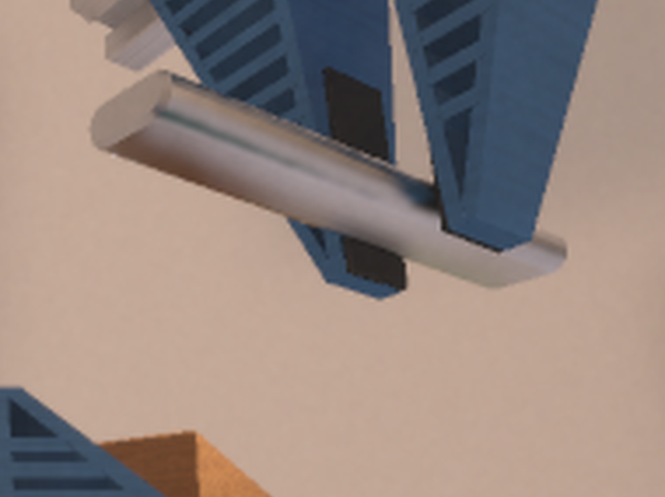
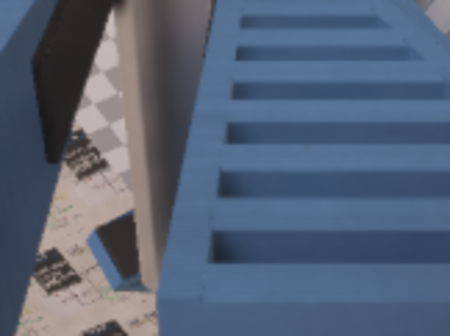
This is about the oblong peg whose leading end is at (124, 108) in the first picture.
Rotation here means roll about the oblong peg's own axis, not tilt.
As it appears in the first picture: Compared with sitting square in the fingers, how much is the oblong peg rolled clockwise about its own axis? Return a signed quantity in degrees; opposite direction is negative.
4
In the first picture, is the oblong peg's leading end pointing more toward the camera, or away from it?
Toward
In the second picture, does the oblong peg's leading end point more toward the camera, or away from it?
Away
